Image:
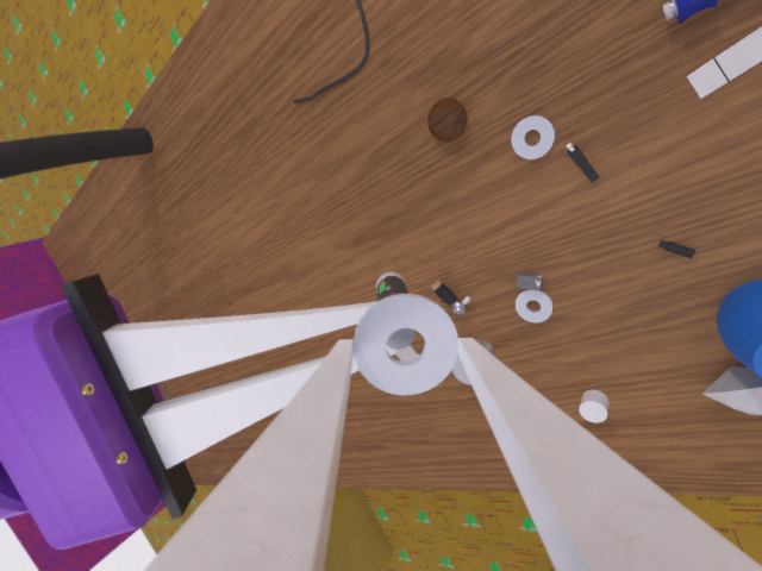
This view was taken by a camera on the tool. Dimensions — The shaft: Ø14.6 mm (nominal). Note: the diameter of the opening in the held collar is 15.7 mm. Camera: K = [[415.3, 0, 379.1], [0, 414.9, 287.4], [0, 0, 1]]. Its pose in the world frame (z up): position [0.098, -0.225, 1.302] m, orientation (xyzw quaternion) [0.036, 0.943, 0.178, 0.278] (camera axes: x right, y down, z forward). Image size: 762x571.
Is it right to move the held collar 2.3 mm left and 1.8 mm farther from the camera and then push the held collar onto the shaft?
Yes. It's already straight, so go ahead.
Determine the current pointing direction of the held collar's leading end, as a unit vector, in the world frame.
[0.54, 0.09, -0.84]
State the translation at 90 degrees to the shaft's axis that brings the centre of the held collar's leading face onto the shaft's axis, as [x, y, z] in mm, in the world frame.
[1.8, 1.7, 1.4]
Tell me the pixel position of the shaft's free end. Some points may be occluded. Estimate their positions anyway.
(398, 333)
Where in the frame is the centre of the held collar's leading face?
(405, 343)
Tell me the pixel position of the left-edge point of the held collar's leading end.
(354, 351)
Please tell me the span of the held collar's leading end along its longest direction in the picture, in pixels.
103 px
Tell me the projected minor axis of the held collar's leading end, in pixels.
96 px
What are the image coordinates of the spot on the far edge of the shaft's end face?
(400, 349)
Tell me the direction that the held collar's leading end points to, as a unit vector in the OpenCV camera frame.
[-0.01, -0.23, 0.97]
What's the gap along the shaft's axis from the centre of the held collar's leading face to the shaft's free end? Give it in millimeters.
16.7 mm
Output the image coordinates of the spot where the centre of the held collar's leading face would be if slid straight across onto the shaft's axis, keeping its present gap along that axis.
(400, 348)
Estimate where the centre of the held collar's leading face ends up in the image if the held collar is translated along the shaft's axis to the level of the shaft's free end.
(402, 329)
